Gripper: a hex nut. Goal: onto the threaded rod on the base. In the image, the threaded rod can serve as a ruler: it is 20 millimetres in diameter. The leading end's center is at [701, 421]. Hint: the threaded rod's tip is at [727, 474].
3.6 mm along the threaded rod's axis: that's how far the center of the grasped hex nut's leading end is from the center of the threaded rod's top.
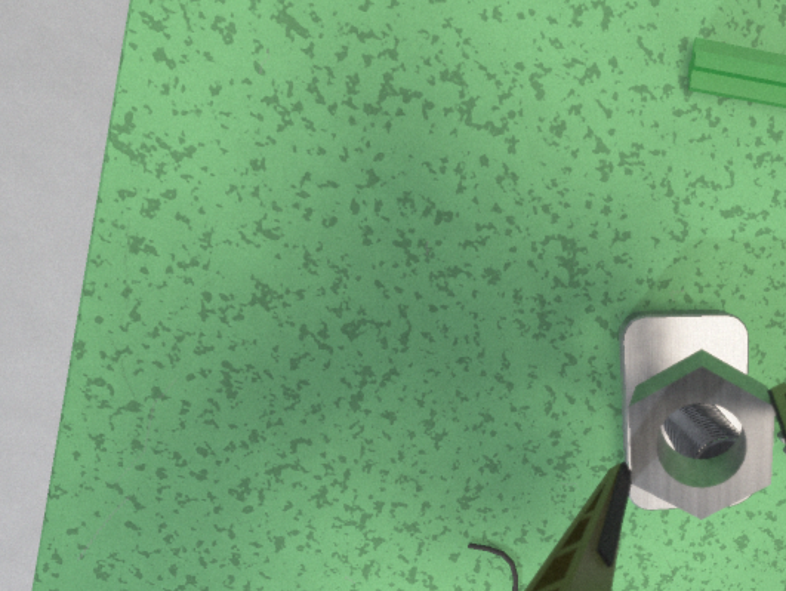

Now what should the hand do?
Swing the hex nut's rear end 10° to the right and 5° toward the top of the picture, pivoting on its leading end. Move the hex nut 0.75 cm to the right and 1.55 cm toward the bottom of the picture. Then guide it straight on.
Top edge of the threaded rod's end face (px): [727, 441]
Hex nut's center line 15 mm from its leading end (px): [701, 443]
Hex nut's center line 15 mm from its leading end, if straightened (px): [712, 438]
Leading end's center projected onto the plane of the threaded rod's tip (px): [698, 418]
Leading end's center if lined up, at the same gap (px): [729, 478]
